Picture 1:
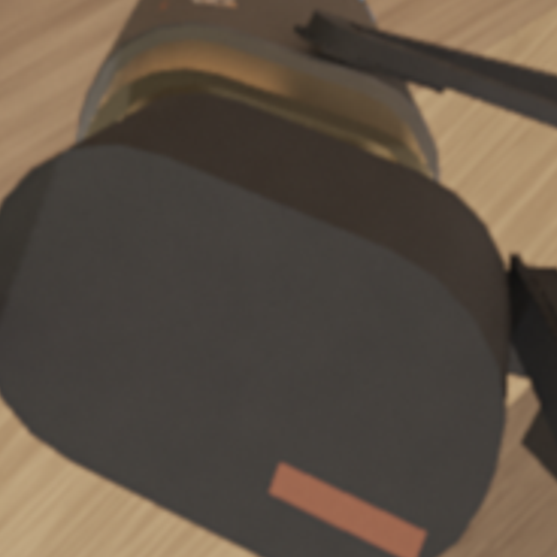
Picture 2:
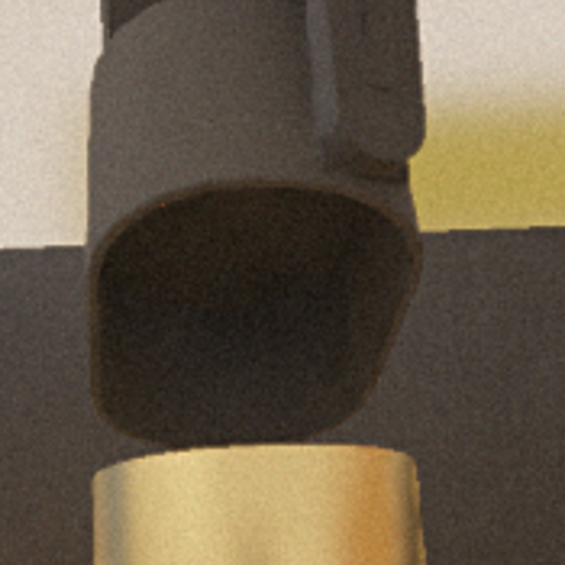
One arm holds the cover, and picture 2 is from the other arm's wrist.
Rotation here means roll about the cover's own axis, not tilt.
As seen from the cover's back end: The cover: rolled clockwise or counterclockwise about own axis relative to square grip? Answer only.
Clockwise
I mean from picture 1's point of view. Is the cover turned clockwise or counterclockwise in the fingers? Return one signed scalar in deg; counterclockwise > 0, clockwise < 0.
-17.3
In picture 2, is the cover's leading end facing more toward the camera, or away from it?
Toward
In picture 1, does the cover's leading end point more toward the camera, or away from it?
Away
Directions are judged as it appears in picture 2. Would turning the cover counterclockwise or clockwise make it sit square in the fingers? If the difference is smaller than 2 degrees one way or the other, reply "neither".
Clockwise
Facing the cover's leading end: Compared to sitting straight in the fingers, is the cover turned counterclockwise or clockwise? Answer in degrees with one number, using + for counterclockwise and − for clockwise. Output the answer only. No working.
17.3
